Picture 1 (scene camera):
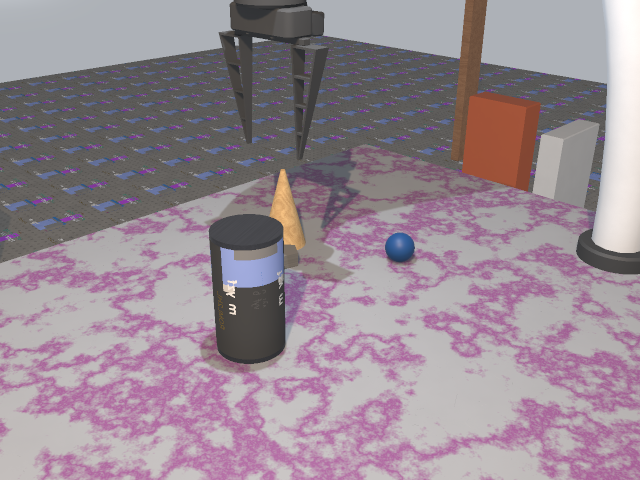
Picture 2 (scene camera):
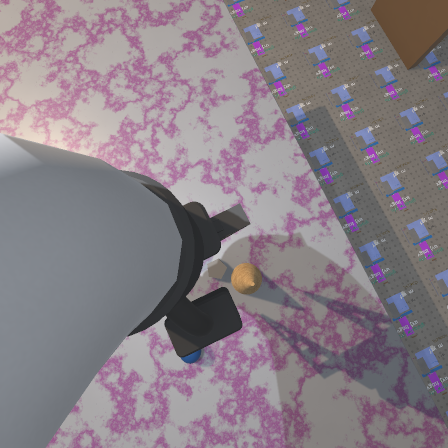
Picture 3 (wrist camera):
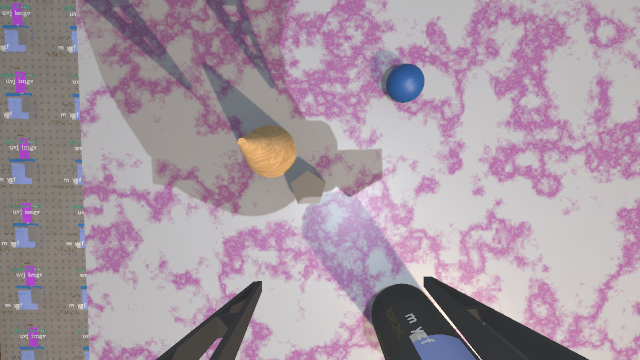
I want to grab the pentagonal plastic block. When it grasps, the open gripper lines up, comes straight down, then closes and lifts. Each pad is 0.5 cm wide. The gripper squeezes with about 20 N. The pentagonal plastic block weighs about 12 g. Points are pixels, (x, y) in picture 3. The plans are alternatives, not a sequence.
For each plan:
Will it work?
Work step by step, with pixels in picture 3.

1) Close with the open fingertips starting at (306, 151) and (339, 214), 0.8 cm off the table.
Way in: clear.
The fingers overlap it by 0.9 cm from their tips.
They only catch its edge, so the first finger pushes it aside.
Answer: No.

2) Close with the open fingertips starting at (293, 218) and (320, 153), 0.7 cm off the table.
Way in: clear.
The fingers overlap it by 1.0 cm from their tips.
Width at the pads: 3.3 cm
Once gripped, the pads press on it about 5° from head-on.
Weight: about 12 g
Center of mass: (308, 187), 0.2 cm horizontally from the middle of where it's gripped
The pads can hold that.
Answer: Yes.

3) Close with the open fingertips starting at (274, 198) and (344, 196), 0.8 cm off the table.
Way in: clear.
The fingers overlap it by 0.9 cm from their tips.
Width at the pads: 2.5 cm
Once gripped, the pads press on it about 20° from head-on.
Weight: about 12 g
Center of mass: (308, 187), 1.0 cm horizontally from the middle of where it's gripped
The pads can hold that.
Answer: Yes.

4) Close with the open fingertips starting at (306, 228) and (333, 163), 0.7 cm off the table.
Way in: clear.
The fingers overlap it by 1.1 cm from their tips.
Width at the pads: 2.2 cm
Once gripped, the pads press on it about 20° from head-on.
Weight: about 12 g
Center of mass: (308, 187), 1.4 cm horizontally from the middle of where it's gripped
The pads can hold that.
Answer: Yes.

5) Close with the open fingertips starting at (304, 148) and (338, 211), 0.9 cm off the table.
Way in: clear.
The fingers overlap it by 0.8 cm from their tips.
They meet a corner or a slope.
That's too steep for friction to hold.
Answer: No.
